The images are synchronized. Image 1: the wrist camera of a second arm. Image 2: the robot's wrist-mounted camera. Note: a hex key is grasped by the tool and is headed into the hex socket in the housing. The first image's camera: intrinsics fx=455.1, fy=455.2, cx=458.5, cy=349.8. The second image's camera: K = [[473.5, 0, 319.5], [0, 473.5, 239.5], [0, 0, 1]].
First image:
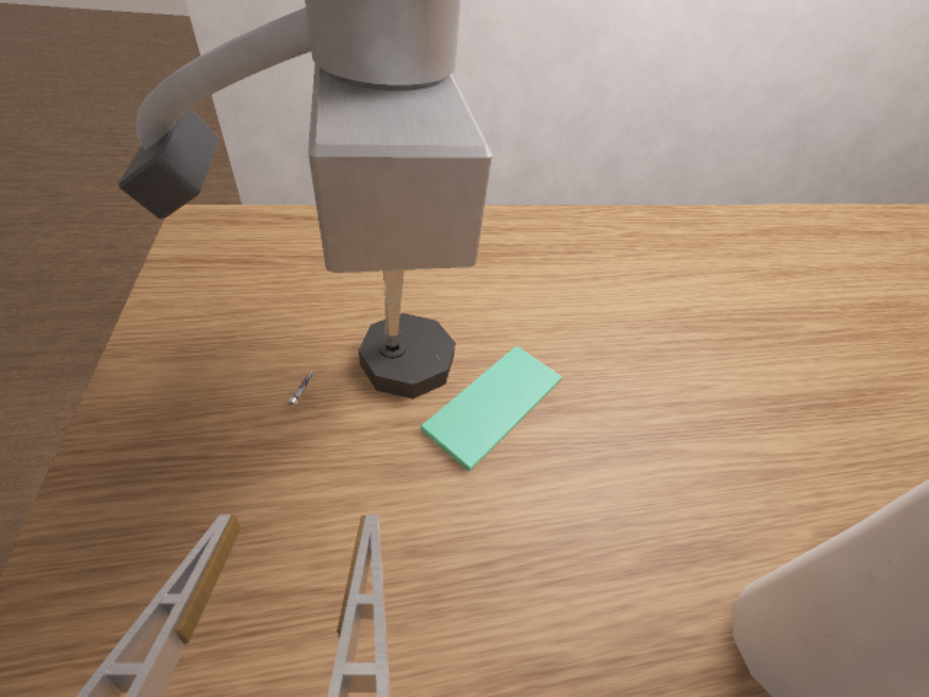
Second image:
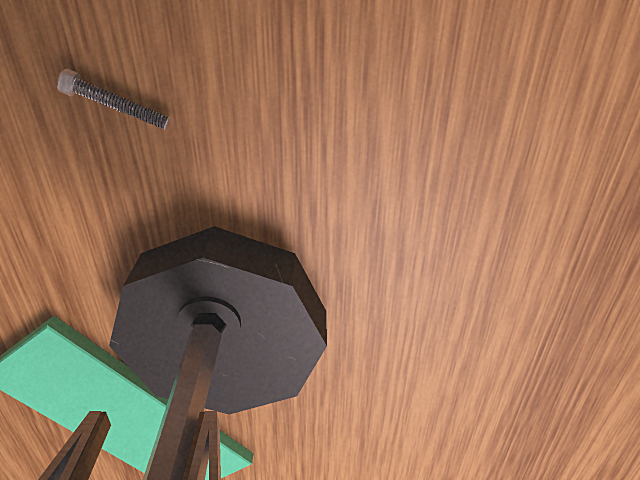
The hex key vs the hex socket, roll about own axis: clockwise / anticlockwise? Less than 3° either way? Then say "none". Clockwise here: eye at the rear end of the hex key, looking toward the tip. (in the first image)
none
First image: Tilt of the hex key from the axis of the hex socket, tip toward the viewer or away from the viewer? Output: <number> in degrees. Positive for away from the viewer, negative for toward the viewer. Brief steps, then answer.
Tip at (392, 342)
10 mm back along its center line: (392, 332)
If it were straight, that would be at (392, 332)
The difference has a component of 0.0 px away from the viewer
At about 1.04 px/mm, that's 0.0 / 1.04 = 0.0 mm
Its rear end leans asin(0.0 / 10) = 0° that way
=> 0
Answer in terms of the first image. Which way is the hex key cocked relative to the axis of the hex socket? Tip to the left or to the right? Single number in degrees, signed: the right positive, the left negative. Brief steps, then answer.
Tip at (392, 342)
10 mm back along its center line: (392, 332)
If it were straight, that would be at (392, 332)
The difference has a component of 0.1 px to the left
At about 1.46 px/mm, that's 0.1 / 1.46 = 0.1 mm
Its rear end leans asin(0.1 / 10) = 1° that way, so its tip points to the right
=> 1
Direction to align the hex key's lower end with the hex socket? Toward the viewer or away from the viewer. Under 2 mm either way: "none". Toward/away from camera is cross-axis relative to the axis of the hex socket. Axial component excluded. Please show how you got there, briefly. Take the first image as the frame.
The first image: tip at (392, 342), hex socket at (392, 346)
The second image: tip at (205, 333), hex socket at (208, 324)
Let g be the gap along the axis, d the offset away from the first image's camera, and s the offset to the right in the first image
s ≈ -0.1 mm
In the first image it looks 2.6 mm out along the axis: 0.68 g + 0.73 d = 2.6
In the second image it looks -0.1 mm across the axis (right is positive): 0.97 d + 0.25 s = -0.1
Solving: g = 3.9 mm, d = -0.1 mm
=> none
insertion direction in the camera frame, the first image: [-0.10, 0.67, 0.73]
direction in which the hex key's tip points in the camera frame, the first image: [-0.09, 0.67, 0.73]
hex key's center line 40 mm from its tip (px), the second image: (170, 458)
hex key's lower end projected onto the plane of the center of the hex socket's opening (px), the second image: (208, 324)
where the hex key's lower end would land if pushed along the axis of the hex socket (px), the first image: (392, 346)
